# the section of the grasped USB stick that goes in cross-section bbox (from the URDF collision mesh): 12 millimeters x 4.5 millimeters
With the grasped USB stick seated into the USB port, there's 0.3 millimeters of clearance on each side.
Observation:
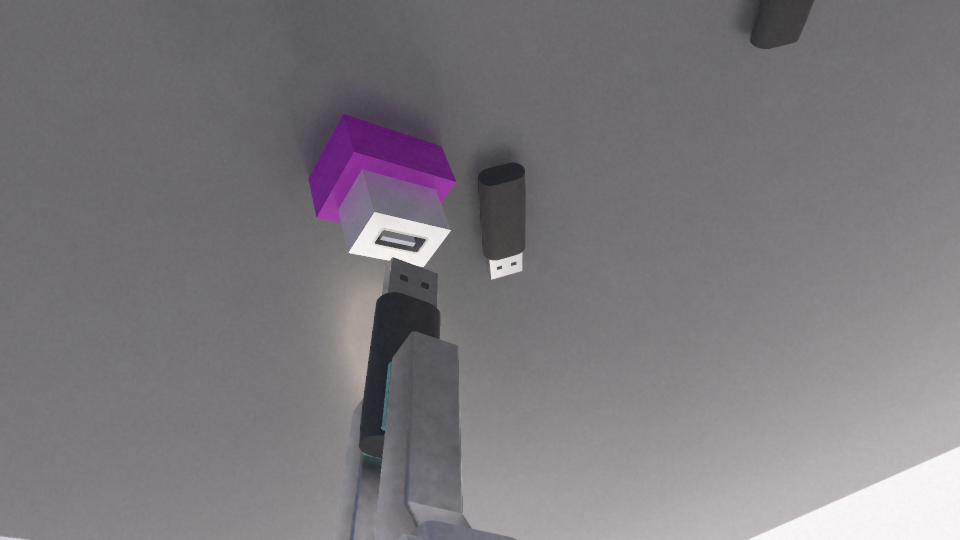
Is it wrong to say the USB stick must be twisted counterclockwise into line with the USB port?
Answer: Yes
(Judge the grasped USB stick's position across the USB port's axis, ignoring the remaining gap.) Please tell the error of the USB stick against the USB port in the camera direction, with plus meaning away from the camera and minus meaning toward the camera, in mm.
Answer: -1.4 mm
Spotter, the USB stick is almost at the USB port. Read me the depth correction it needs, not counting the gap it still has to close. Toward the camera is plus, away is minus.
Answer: -1.4 mm
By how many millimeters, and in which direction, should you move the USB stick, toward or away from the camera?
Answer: 1.4 mm away from the camera
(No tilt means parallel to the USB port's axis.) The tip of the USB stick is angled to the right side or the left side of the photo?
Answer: It is angled to the right side.
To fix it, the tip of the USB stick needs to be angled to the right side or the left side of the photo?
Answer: It needs to be angled to the left side.
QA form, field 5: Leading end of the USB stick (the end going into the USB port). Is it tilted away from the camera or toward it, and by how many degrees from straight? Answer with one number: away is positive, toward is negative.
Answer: 9°
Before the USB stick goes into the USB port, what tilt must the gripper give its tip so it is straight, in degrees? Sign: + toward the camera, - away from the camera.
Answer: +9°
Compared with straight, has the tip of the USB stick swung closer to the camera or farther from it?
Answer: farther
